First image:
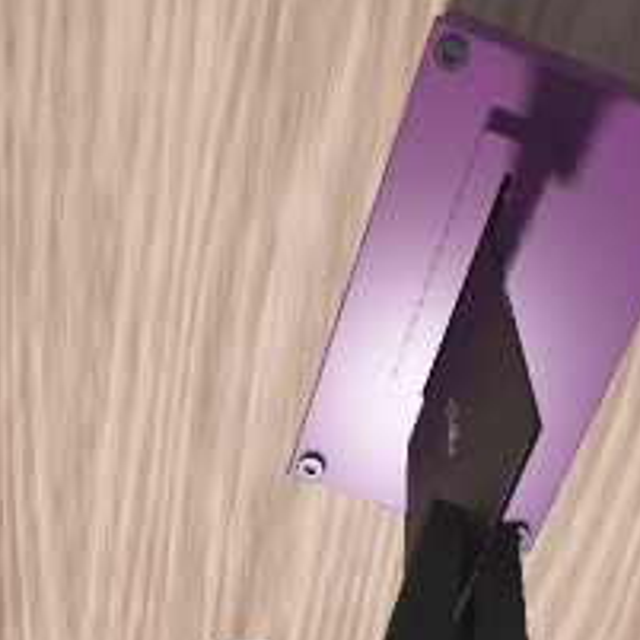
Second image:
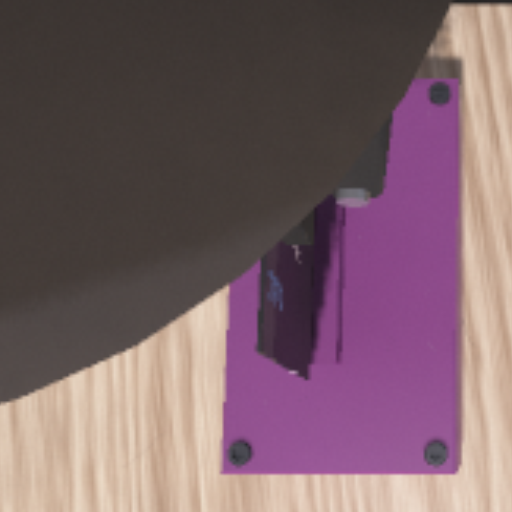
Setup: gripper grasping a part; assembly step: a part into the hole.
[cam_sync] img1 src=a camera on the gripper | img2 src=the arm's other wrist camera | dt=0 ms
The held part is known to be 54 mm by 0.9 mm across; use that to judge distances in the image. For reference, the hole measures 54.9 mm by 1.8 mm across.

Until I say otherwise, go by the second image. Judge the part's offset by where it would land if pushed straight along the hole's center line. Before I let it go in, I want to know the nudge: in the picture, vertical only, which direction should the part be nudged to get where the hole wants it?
Up
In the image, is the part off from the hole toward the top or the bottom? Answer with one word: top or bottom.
bottom
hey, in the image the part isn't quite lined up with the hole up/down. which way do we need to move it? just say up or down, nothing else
up
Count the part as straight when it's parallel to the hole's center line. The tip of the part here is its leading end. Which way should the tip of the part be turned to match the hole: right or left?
Right
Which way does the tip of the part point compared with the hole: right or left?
Left
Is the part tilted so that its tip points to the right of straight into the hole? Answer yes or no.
no
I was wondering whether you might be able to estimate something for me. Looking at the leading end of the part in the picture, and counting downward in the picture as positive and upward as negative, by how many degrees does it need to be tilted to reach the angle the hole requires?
-2°
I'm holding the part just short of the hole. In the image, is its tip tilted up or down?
Down
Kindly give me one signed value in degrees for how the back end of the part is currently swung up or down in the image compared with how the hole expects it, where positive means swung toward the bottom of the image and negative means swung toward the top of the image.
-2°
